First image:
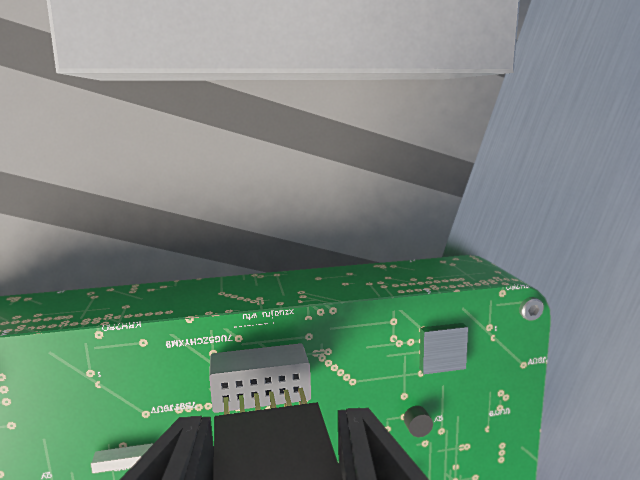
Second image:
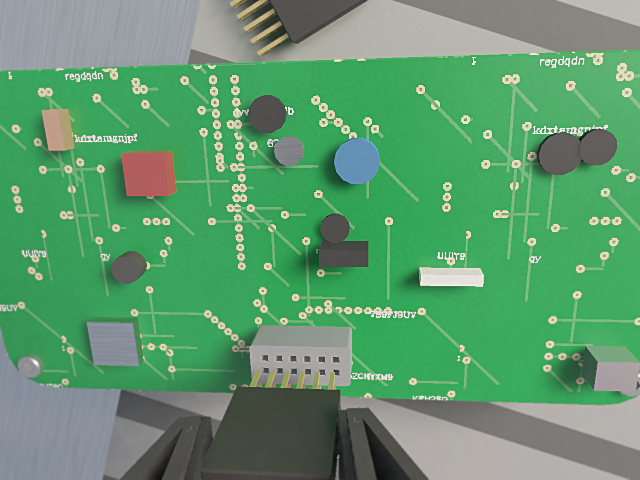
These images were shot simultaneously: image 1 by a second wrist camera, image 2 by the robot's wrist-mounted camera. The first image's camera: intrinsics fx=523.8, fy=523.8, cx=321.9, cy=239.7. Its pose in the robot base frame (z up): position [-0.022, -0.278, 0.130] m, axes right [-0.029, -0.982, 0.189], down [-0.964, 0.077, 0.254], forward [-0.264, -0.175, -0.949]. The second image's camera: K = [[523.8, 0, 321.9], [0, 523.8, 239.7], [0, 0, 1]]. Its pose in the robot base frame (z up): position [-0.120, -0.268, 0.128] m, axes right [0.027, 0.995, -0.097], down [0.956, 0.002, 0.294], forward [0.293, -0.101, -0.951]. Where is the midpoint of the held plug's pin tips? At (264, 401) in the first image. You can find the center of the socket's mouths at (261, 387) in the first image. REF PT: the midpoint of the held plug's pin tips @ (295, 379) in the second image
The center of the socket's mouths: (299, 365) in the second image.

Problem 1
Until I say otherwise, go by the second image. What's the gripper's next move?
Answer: It's lined up and straight, so push it straight in.
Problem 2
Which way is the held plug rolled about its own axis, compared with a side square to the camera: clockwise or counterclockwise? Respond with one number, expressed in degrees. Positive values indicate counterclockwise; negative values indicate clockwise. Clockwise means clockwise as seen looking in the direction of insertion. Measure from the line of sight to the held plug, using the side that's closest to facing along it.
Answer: 15
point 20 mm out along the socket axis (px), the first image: (272, 460)
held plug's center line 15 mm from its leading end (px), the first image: (272, 457)
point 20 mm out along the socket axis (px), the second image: (280, 439)
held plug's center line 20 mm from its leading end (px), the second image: (273, 462)
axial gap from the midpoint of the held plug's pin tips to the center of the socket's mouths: 4 mm
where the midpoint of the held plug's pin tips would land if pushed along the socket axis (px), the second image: (299, 365)
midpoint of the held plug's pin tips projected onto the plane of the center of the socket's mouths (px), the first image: (262, 387)
